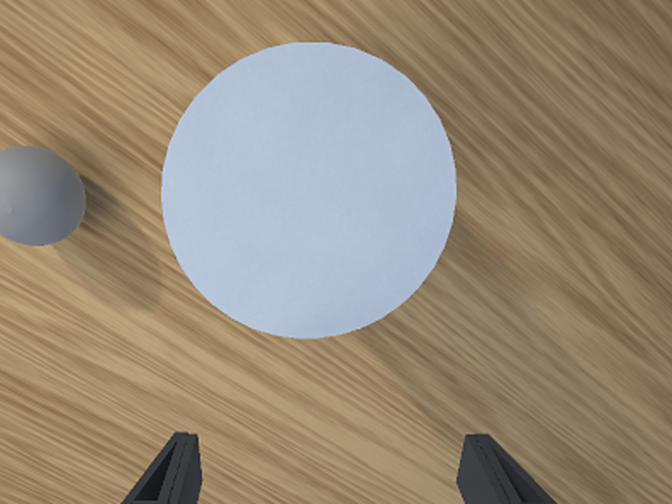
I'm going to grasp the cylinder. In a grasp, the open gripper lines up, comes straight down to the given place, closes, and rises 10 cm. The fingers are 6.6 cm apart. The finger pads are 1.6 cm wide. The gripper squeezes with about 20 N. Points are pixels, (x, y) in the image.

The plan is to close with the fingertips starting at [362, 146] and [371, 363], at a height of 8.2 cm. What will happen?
A finger hits the cylinder on the way in.
